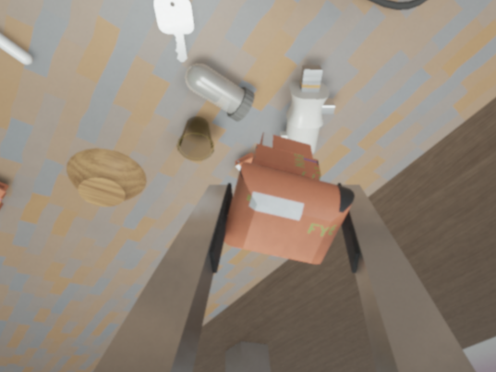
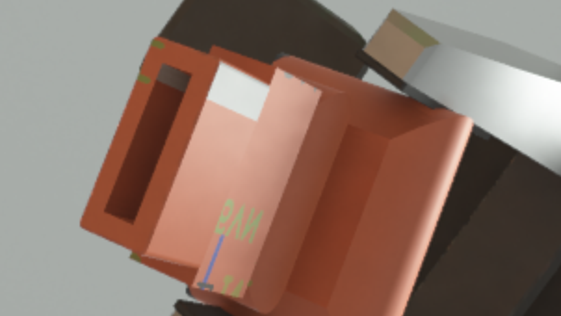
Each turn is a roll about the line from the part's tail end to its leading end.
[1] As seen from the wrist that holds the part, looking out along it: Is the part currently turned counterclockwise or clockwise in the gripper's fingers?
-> Clockwise
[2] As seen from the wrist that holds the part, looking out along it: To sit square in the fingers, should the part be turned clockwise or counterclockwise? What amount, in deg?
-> Counterclockwise, 17°
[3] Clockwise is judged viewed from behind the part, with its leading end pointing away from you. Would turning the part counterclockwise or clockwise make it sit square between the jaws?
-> Counterclockwise
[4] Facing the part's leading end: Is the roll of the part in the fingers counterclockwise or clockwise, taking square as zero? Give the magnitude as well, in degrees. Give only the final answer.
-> Counterclockwise, 17°
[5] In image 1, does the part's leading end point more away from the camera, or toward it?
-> Away
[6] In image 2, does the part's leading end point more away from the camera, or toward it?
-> Toward
